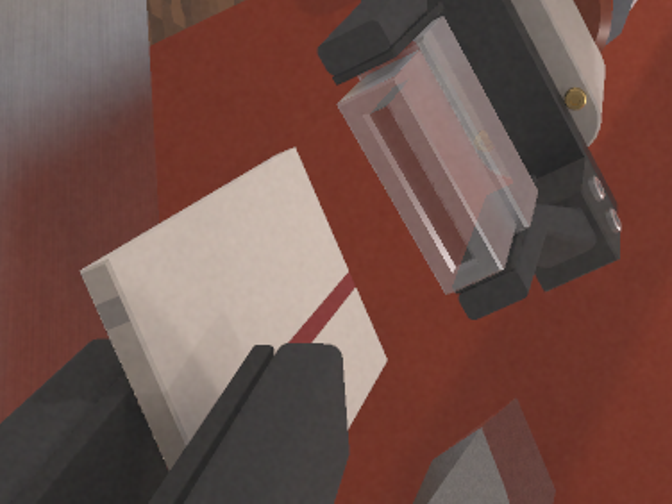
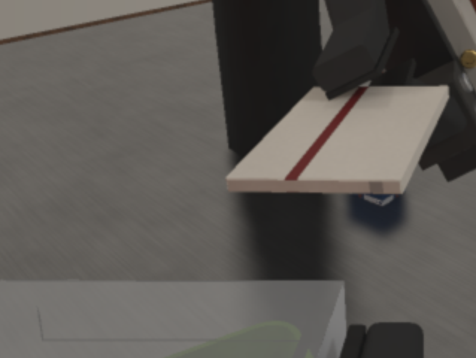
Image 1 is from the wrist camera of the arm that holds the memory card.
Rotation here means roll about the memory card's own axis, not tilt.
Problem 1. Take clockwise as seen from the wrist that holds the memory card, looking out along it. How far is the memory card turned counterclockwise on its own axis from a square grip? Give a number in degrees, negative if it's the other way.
23
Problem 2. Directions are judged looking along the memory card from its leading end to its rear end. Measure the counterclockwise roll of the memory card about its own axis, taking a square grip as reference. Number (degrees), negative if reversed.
-23
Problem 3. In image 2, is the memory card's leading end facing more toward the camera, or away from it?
Toward
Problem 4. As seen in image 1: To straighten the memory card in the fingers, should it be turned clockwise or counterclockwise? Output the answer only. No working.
Clockwise
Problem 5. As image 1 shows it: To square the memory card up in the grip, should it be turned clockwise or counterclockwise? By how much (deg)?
Clockwise, 23°
